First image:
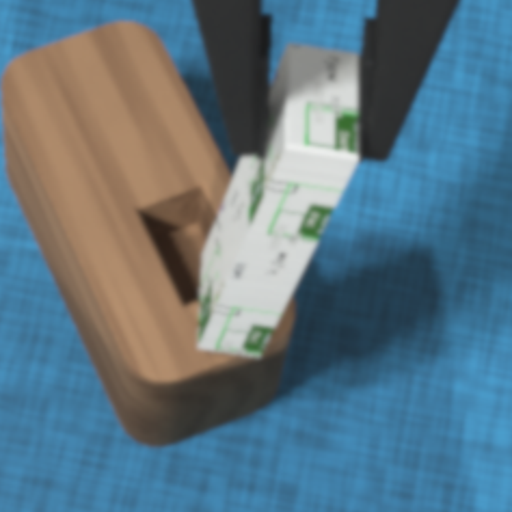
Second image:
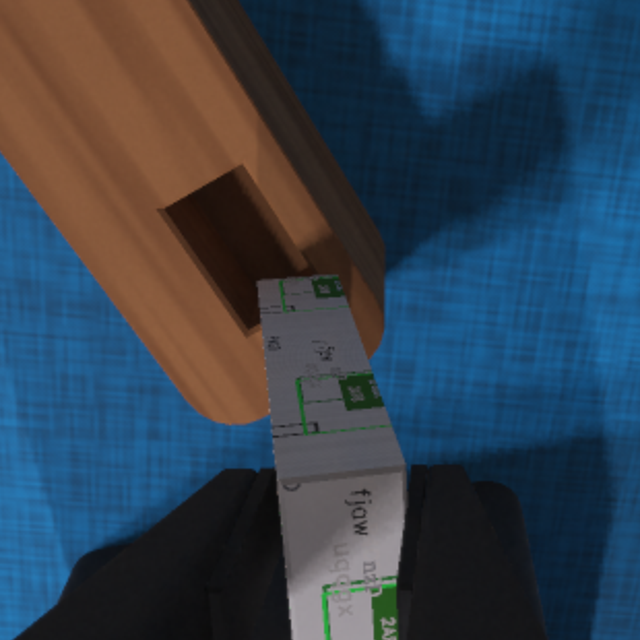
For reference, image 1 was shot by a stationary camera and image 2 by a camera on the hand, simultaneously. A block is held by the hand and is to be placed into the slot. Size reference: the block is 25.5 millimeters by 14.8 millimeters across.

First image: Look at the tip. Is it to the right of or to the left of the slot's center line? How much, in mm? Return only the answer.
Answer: right, 10.7 mm
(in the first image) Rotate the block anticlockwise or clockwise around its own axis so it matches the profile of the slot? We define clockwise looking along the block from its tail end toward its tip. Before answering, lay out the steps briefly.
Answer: Across its tip, its midline runs from x=201, y=302 to x=258, y=310
Matched to the slot, that would run from x=204, y=314 to x=255, y=298
So it's rolled about 28° clockwise
Answer: anticlockwise
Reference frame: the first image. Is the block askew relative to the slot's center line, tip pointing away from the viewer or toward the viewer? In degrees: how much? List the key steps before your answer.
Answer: If it were straight, the block would be seen about 25° from end-on
It's seen about 31° from end-on
Its tail end leans 31 - 25 = 6° away from the viewer, so its tip points toward the viewer
Answer: toward, 6°
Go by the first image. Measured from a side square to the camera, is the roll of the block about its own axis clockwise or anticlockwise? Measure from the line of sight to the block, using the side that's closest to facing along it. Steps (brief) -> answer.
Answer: Across its tip, its midline runs from x=201, y=302 to x=258, y=310
Square to the camera, that would run from x=203, y=294 to x=256, y=318
So it's rolled about 19° anticlockwise
Answer: anticlockwise
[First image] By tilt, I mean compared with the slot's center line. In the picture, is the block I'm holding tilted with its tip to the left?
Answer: Yes
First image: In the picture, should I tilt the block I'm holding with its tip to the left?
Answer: No
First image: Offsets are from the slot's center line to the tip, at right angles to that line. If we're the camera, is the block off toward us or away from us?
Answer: toward us
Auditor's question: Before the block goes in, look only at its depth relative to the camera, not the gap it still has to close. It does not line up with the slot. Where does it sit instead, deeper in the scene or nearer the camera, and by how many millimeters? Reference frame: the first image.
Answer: Nearer the camera, 16.6 mm
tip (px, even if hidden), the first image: x=230, y=306
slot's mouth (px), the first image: x=193, y=242
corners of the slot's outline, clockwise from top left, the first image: x=137, y=207, x=201, y=183, x=249, y=278, x=184, y=303
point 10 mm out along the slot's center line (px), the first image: x=195, y=223
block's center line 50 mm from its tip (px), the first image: x=280, y=194
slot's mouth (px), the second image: x=244, y=251
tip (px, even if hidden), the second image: x=302, y=341
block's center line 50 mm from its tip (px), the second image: x=324, y=447
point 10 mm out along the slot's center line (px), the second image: x=238, y=269
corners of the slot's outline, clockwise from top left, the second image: x=162, y=210, x=242, y=164, x=323, y=290, x=247, y=331
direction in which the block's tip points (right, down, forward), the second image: [-0.21, -0.34, 0.92]
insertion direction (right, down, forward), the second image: [-0.07, -0.42, 0.91]
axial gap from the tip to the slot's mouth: 2.9 mm
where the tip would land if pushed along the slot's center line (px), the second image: x=303, y=335
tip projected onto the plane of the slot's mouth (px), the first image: x=229, y=311
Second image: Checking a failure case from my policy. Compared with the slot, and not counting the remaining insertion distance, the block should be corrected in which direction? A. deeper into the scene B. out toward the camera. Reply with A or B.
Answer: B
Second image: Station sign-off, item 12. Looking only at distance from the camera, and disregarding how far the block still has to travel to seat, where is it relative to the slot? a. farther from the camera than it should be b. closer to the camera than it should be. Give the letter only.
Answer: a
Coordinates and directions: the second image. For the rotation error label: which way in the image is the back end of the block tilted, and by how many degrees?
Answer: Right, 6°
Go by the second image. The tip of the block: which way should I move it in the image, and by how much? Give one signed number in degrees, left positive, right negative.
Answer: -6°
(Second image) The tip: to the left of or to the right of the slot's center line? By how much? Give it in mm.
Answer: right, 14.6 mm
